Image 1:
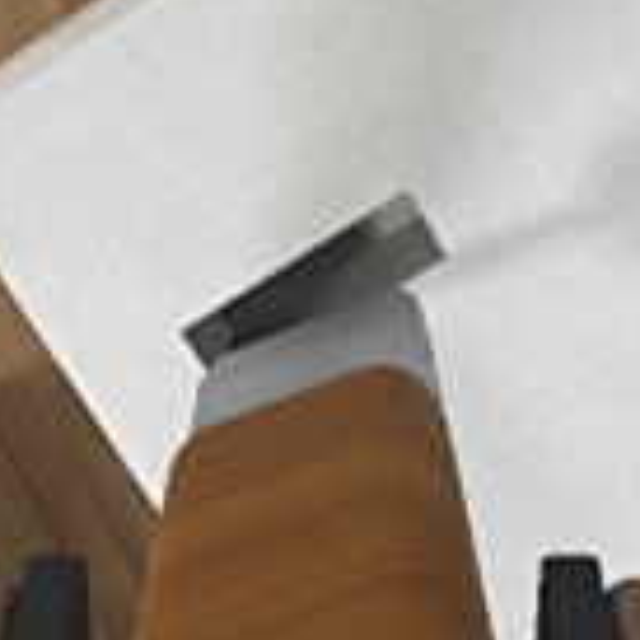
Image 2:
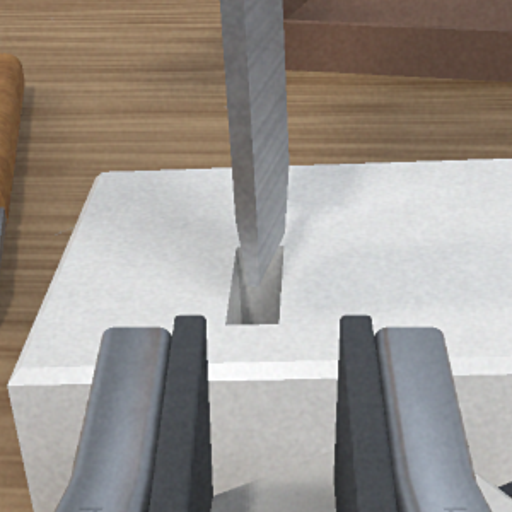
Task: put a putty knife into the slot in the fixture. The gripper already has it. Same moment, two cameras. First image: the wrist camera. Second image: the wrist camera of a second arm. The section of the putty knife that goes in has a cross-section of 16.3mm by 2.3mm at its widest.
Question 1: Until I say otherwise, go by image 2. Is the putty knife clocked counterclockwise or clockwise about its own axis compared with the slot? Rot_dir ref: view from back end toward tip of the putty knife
clockwise
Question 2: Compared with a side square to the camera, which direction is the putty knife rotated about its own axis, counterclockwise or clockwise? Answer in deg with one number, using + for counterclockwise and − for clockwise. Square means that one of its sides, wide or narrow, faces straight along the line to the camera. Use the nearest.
-14
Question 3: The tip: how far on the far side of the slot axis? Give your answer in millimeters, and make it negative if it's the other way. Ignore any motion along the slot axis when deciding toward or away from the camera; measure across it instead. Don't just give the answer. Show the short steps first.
Image 2: tip at [267, 258], slot at [256, 283]
Image 1: tip at [313, 328], slot at [312, 294]
Let g be the gap along the axis, d the offset away from image 2's camera, and s the offset to the right in image 2
s ≈ 1.4 mm
In image 2 it looks 2.7 mm out along the axis: 0.89 g + 0.45 d = 2.7
In image 1 it looks 0.0 mm across the axis (right is positive): 0.81 d + 0.58 s = 0.0
Solving: g = 3.5 mm, d = -1.0 mm
=> -1.0
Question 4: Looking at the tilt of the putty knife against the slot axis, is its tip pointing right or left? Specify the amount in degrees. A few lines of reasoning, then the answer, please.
Tip at [267, 258]
20 mm back along its center line: [257, 80]
If it were straight, that would be at [257, 80]
The difference has a component of 0.0 px right
At about 9.75 px/mm, that's 0.0 / 9.75 = 0.0 mm
Its back end leans asin(0.0 / 20) = 0° that way
=> 0 degrees
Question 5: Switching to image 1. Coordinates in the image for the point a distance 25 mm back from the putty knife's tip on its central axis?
[313, 419]
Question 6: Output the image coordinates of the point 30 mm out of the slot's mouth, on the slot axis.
[312, 398]
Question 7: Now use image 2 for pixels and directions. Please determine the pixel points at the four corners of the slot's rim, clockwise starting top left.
[236, 247], [284, 245], [279, 324], [225, 325]
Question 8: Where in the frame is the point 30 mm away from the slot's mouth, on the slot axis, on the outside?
[239, 13]
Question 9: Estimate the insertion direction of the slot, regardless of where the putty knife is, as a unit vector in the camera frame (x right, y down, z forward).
[0.05, 0.82, 0.57]
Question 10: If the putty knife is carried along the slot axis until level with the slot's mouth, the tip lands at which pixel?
[269, 286]
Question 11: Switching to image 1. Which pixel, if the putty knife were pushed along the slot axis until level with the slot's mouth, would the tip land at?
[313, 318]
